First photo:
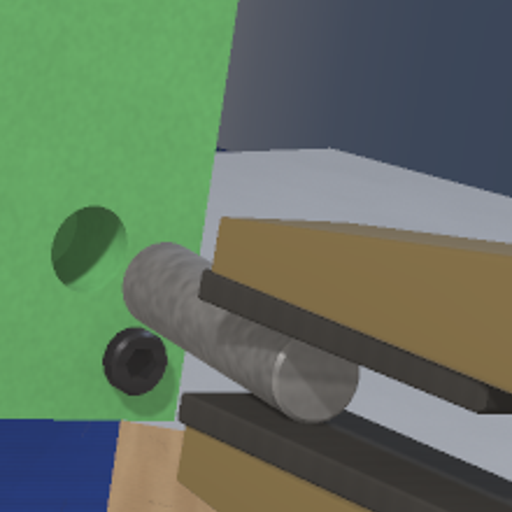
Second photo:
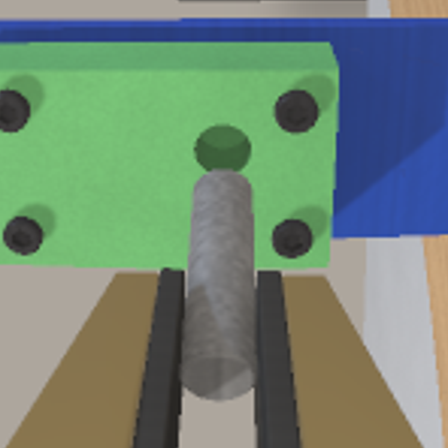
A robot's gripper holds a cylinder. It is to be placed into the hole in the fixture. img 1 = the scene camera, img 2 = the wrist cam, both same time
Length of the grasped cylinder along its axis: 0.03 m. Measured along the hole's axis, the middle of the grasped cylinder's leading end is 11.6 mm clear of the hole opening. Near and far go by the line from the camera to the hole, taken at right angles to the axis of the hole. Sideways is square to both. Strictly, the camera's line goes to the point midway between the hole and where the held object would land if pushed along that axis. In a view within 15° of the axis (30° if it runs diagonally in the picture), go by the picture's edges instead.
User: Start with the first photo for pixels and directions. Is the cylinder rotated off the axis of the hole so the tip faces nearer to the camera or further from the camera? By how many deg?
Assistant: Further, 8.6 degrees

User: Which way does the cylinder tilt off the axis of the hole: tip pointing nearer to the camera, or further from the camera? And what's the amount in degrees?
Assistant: Further, 8.6 degrees

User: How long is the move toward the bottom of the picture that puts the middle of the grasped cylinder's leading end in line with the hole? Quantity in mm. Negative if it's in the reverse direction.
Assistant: -0.1
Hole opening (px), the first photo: (89,249)
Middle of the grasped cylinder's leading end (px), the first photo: (161,283)
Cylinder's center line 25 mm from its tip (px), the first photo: (290,361)
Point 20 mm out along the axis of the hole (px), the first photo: (216,309)
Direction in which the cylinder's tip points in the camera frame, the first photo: [-0.29, -0.10, 0.95]
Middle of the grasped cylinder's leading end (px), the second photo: (222,191)
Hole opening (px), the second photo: (222,150)
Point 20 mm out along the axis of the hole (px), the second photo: (221,226)
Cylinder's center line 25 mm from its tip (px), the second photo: (219,343)
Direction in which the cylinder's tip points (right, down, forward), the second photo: [0.03, -0.45, 0.89]
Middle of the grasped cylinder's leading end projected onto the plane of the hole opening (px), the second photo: (223,150)
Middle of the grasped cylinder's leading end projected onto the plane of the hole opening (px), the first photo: (89,249)

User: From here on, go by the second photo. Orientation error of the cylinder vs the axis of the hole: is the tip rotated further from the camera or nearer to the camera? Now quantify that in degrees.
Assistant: Nearer, 9.0 degrees
